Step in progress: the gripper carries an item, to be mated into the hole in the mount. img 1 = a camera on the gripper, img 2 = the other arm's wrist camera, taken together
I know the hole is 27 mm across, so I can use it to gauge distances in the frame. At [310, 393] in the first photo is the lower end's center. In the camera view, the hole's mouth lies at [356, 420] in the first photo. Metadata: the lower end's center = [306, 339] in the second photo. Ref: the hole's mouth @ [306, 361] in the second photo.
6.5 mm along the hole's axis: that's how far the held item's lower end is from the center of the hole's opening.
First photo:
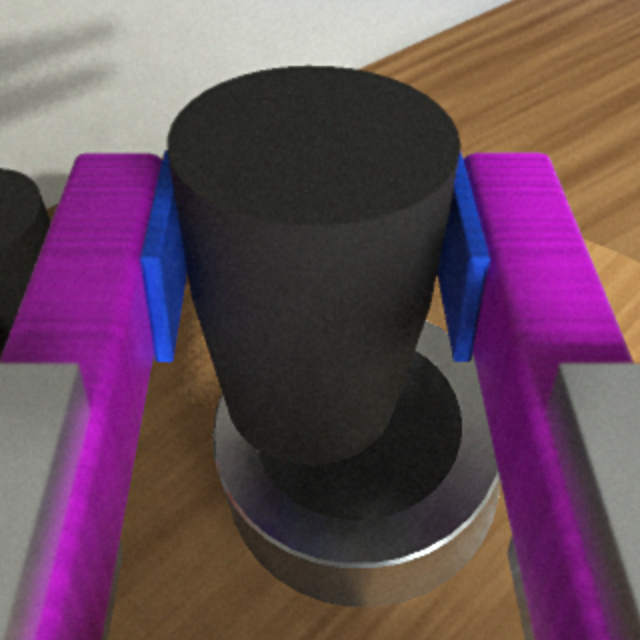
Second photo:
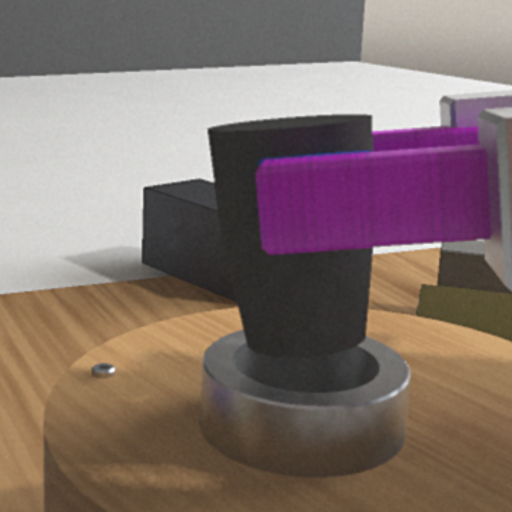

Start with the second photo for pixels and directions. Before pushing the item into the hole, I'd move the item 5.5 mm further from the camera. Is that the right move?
Not yet. Tilt the item's tail end 8° to the right and 5° nearer to the camera, pivoting on its lower end. Then make that move, and slide it straight in.
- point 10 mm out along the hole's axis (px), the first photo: [353, 377]
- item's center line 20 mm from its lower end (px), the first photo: [311, 275]
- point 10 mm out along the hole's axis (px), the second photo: [309, 309]
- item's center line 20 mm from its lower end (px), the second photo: [297, 227]
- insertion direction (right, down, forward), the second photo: [-0.05, 0.97, 0.24]
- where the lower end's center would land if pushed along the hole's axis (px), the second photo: [304, 373]
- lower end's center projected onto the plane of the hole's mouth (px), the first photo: [314, 420]
